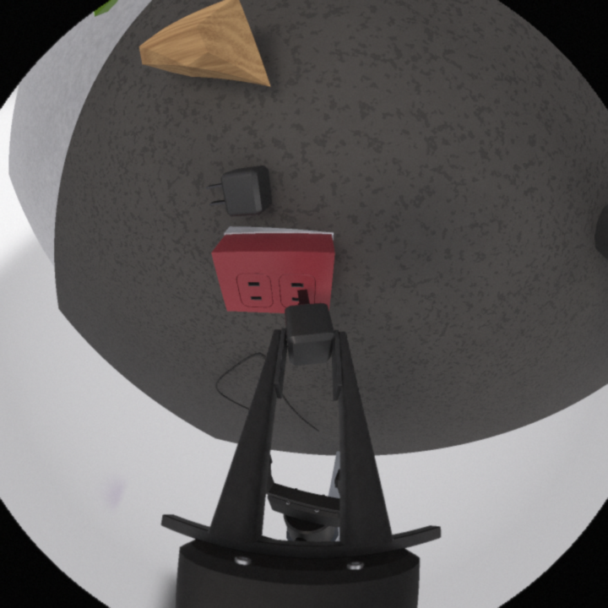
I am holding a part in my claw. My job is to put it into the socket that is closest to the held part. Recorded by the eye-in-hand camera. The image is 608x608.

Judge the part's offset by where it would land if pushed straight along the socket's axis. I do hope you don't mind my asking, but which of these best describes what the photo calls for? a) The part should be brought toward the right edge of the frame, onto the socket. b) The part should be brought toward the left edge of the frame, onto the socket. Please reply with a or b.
b
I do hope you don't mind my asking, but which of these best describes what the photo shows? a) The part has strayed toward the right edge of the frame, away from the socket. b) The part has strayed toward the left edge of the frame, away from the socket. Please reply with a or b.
a
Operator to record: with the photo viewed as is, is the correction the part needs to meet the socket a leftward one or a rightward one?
Leftward
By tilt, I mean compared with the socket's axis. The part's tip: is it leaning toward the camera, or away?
toward
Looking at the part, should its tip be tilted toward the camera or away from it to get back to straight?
away
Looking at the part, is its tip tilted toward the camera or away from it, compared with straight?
toward
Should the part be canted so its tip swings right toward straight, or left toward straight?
Right
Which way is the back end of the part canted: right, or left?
It's canted right.
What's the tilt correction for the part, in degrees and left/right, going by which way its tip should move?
10.0° right
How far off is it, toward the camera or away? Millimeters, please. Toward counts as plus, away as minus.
+1.9 mm
